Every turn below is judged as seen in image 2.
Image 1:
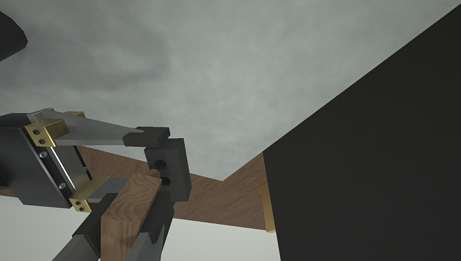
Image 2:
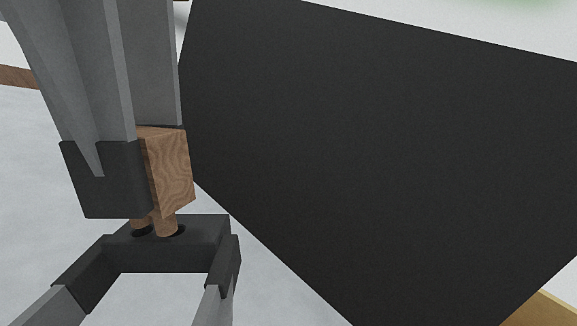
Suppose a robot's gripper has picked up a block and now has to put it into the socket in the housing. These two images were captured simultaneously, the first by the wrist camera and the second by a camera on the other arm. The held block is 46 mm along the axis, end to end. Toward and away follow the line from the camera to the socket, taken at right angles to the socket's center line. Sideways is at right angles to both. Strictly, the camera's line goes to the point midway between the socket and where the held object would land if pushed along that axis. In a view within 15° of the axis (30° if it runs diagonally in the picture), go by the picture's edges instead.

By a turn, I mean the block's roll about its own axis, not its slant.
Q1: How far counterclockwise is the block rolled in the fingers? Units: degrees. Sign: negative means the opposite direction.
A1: -21
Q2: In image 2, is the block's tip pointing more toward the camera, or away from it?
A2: away
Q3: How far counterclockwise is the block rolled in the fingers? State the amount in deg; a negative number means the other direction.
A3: -21
